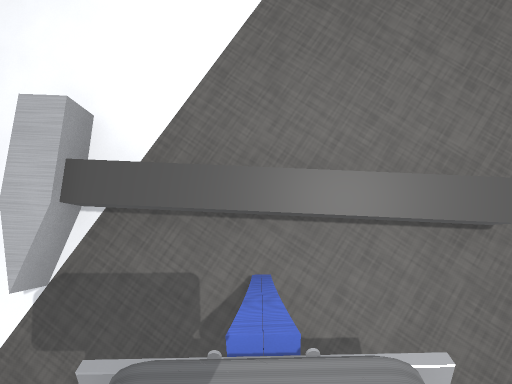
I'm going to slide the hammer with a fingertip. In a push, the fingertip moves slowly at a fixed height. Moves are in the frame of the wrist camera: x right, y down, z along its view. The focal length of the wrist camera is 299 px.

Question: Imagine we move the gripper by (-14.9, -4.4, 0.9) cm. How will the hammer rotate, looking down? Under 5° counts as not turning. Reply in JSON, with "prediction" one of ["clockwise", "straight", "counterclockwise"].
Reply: {"prediction": "clockwise"}

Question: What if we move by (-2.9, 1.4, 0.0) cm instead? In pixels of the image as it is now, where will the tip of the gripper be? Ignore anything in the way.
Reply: (208, 302)

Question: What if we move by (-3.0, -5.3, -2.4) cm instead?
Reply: (199, 181)

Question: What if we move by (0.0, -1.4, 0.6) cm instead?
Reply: (261, 250)
